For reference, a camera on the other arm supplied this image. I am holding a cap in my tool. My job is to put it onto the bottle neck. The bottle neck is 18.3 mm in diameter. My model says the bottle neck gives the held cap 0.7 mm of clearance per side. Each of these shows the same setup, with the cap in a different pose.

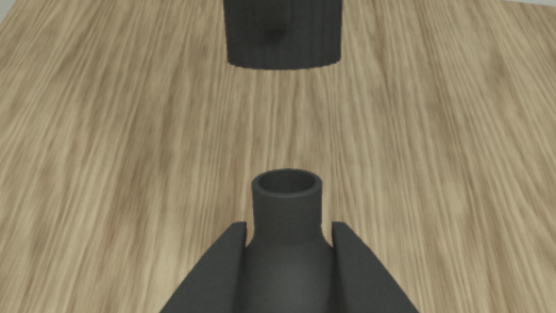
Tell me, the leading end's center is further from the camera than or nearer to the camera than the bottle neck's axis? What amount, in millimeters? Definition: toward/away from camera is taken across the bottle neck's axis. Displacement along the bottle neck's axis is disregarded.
0 mm
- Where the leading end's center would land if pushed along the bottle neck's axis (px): [286, 181]
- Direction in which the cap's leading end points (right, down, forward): [0.02, 0.87, 0.50]

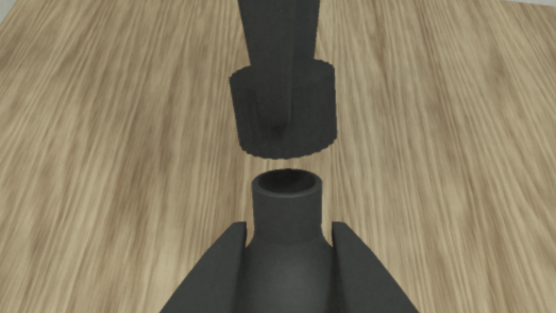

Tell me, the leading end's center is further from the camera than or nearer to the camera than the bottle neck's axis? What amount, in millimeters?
Further, 7 mm
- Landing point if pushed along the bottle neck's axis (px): [288, 171]
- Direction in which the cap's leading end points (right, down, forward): [0.10, 0.81, 0.57]
